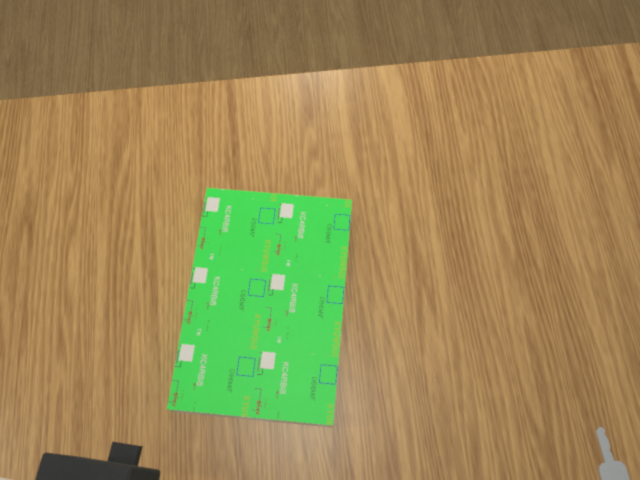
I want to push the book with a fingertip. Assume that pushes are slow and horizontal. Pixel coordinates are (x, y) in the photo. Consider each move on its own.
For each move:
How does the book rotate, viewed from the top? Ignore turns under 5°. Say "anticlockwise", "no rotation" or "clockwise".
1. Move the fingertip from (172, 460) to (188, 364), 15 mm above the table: clockwise
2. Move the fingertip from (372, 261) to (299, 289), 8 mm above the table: no rotation
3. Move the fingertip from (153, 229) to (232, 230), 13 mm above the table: clockwise
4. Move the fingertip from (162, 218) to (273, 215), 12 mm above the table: clockwise
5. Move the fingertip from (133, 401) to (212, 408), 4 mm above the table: anticlockwise
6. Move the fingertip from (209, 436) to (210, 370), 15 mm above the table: clockwise
